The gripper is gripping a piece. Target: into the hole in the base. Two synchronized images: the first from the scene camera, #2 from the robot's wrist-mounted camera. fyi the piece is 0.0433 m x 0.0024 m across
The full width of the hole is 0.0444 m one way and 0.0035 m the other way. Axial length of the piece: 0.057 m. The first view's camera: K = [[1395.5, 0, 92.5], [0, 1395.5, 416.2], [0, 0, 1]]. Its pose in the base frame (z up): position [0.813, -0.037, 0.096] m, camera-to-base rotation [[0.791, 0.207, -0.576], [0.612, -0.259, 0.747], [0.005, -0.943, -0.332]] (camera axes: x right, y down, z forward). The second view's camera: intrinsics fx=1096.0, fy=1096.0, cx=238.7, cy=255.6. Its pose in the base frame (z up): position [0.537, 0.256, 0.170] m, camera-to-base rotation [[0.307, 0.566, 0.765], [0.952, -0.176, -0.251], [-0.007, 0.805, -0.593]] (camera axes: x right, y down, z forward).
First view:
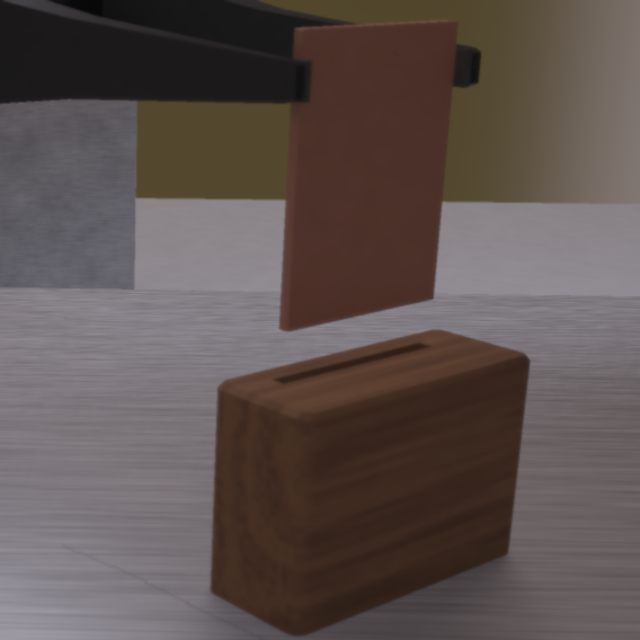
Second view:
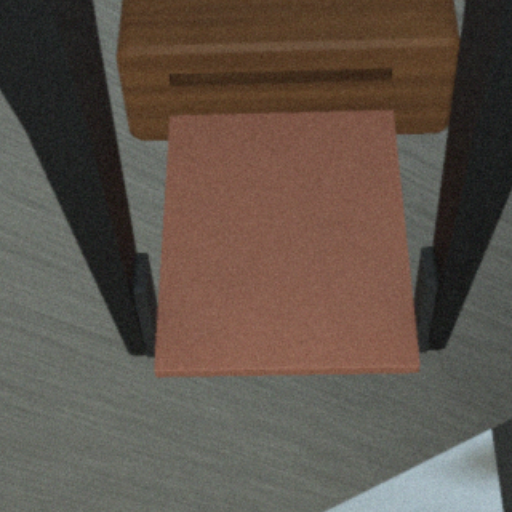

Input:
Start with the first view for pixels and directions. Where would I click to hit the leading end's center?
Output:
(359, 314)
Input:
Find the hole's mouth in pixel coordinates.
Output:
(354, 362)
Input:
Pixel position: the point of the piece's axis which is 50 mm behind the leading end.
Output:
(377, 63)
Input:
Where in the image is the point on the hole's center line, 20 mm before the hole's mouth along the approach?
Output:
(361, 267)
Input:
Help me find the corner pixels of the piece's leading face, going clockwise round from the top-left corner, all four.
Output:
(279, 329), (424, 297), (433, 299), (287, 332)
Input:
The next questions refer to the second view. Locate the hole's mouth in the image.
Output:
(280, 77)
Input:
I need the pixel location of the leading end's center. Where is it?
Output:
(281, 116)
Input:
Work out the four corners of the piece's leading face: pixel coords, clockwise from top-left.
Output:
(169, 115), (393, 109), (392, 117), (171, 123)
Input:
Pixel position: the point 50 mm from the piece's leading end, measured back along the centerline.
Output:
(285, 334)
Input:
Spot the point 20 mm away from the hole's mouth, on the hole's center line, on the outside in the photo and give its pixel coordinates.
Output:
(281, 152)
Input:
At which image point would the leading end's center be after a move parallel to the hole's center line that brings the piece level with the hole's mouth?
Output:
(280, 78)
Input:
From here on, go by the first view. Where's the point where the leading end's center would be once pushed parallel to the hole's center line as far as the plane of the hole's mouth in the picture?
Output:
(355, 362)
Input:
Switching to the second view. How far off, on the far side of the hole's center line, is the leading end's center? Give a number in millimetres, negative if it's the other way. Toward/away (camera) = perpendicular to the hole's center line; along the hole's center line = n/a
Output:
0
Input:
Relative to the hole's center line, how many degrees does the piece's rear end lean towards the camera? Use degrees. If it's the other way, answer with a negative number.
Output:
-0.1
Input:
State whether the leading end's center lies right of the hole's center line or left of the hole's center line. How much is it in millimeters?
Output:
0 mm
